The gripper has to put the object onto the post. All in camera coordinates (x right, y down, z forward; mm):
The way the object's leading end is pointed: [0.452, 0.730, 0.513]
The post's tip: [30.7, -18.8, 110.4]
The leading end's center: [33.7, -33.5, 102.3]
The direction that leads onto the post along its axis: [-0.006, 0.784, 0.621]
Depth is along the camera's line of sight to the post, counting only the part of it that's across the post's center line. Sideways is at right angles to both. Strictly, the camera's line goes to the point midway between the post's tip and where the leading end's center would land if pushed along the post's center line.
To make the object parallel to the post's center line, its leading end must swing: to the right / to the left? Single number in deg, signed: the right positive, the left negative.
-27
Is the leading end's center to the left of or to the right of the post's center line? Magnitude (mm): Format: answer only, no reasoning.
2 mm right
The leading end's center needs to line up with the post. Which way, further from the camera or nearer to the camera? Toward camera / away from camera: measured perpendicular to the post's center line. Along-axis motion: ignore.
Nearer
